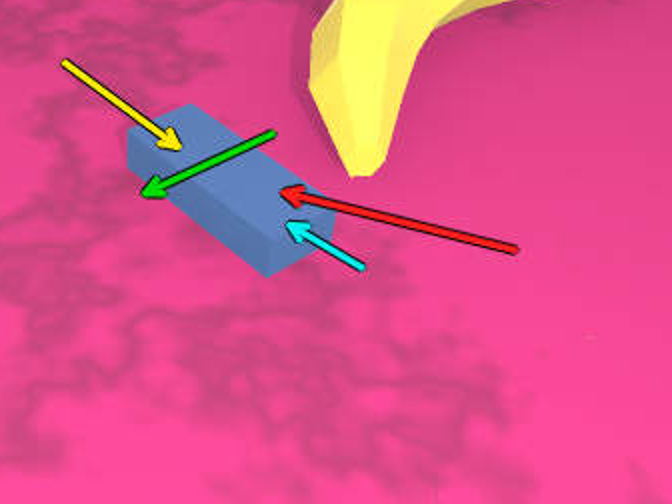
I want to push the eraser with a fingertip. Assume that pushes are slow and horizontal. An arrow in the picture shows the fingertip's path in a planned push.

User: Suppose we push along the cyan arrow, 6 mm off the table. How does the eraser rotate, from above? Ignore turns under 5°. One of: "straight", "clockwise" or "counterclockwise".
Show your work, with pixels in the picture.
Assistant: The push goes from (362, 267) to (290, 225).
In the picture, it goes mostly left.
The center of mass is at (226, 184).
The push's line passes through the center of mass.
Pushing left, through the center of mass, slides it with almost no turn.
Answer: straight
